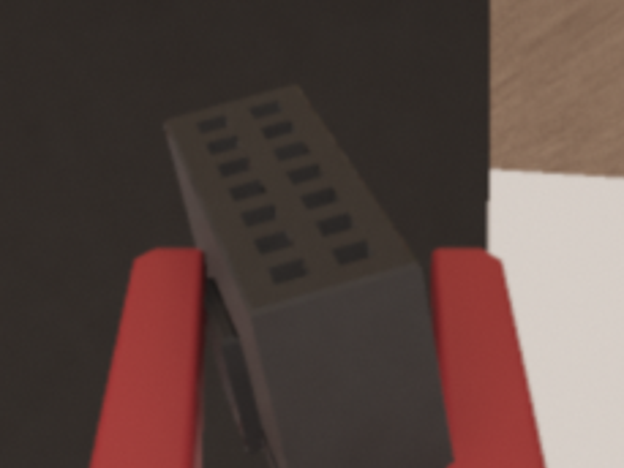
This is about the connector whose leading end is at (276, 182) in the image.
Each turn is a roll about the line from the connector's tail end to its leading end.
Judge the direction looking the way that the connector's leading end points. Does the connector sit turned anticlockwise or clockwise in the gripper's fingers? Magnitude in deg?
clockwise, 14°
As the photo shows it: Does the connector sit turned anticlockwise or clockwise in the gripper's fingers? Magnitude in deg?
anticlockwise, 14°
